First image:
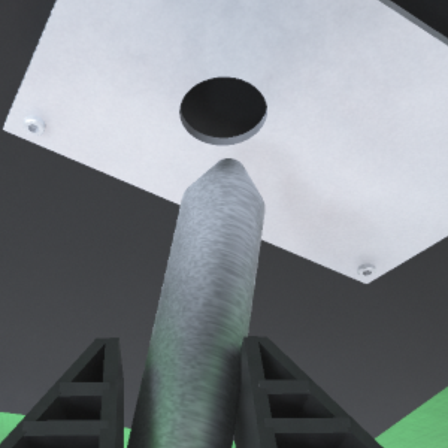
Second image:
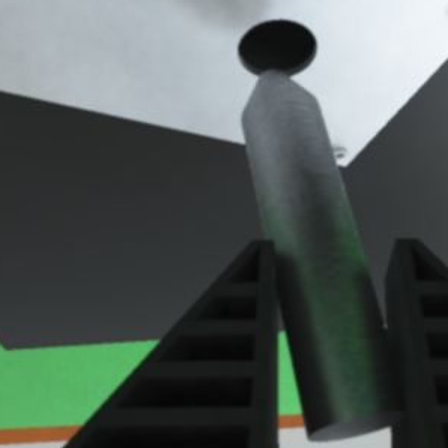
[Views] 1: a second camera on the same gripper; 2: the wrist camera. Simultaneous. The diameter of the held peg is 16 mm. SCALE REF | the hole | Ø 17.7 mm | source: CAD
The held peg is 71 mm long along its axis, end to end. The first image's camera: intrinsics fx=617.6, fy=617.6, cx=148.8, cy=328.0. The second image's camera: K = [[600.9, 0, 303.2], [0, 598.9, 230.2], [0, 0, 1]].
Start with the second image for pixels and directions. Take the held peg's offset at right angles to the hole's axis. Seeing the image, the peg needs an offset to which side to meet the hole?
The right
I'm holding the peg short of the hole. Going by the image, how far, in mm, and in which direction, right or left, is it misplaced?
2.0 mm, left
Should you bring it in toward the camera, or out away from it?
Out away from it
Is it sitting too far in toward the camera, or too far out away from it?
Too far in toward the camera
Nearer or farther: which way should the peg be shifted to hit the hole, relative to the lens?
Farther
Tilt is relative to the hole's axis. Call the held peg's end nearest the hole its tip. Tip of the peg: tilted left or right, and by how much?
Left by 5.9°
